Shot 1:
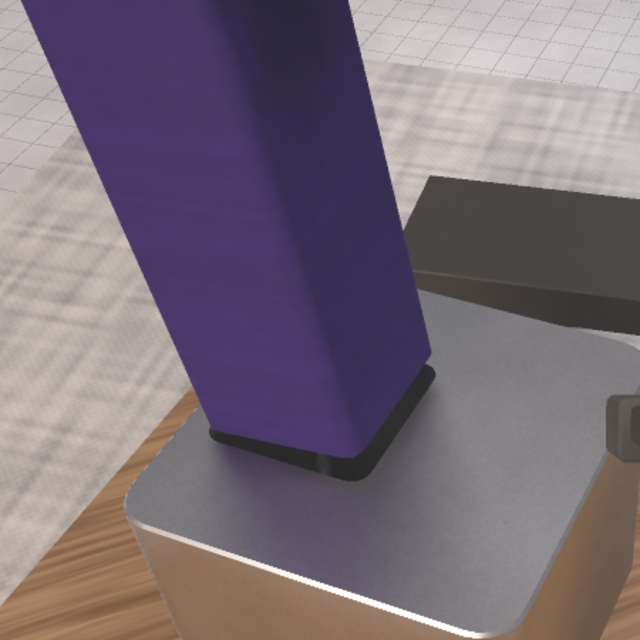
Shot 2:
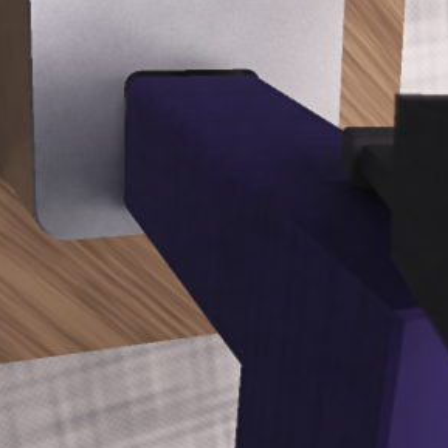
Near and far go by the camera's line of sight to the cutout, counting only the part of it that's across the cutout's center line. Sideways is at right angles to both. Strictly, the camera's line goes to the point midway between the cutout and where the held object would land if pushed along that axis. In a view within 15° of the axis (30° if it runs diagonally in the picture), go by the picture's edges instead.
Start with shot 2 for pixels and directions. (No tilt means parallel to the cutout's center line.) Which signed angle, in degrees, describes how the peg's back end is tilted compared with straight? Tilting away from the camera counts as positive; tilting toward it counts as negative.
+3°
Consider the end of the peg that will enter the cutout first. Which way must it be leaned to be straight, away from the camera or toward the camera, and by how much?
Away from the camera, 3°
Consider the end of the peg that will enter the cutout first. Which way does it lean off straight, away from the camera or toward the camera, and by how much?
Toward the camera, 3°
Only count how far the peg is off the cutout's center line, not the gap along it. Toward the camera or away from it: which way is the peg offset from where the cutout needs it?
Toward
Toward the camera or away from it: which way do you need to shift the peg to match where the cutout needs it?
Away
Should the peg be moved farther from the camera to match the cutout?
Yes
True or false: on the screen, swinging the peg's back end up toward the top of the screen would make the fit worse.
False
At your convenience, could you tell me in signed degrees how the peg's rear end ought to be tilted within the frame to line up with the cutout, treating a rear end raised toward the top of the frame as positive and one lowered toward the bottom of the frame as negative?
+6°
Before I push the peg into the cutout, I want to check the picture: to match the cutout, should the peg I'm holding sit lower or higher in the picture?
higher
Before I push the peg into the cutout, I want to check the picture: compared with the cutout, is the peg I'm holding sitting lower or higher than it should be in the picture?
lower
